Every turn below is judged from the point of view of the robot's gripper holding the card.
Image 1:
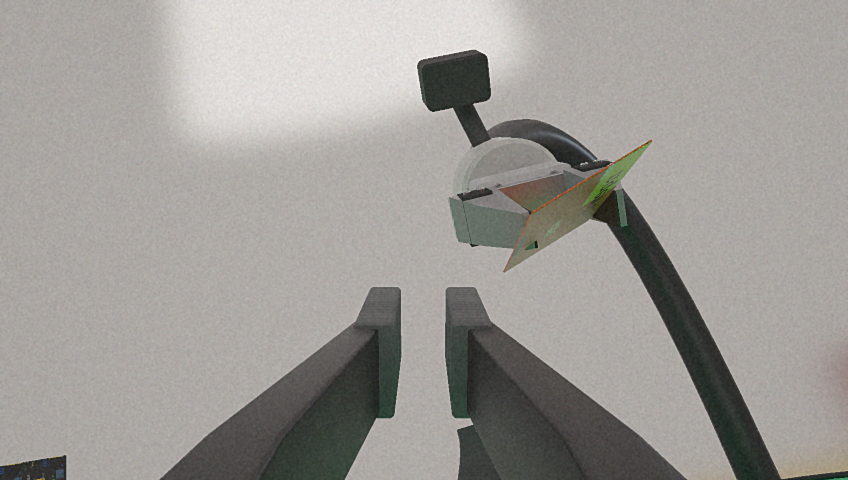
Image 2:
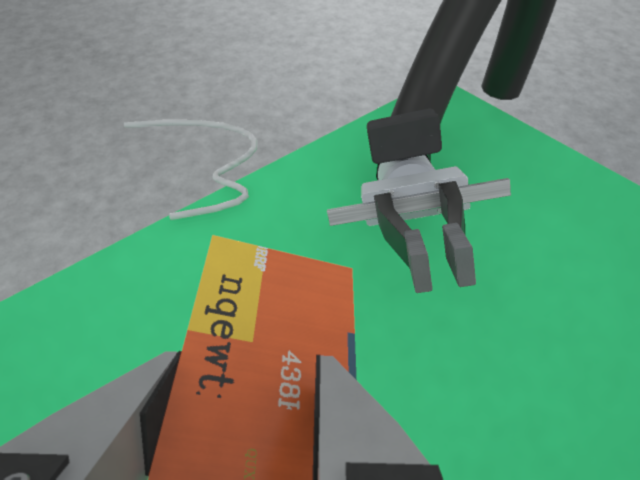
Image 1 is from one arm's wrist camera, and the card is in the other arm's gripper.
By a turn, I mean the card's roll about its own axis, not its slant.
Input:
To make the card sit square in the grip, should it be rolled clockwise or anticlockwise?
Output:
anticlockwise
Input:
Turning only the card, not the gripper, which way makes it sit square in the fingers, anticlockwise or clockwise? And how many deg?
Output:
anticlockwise, 18 degrees
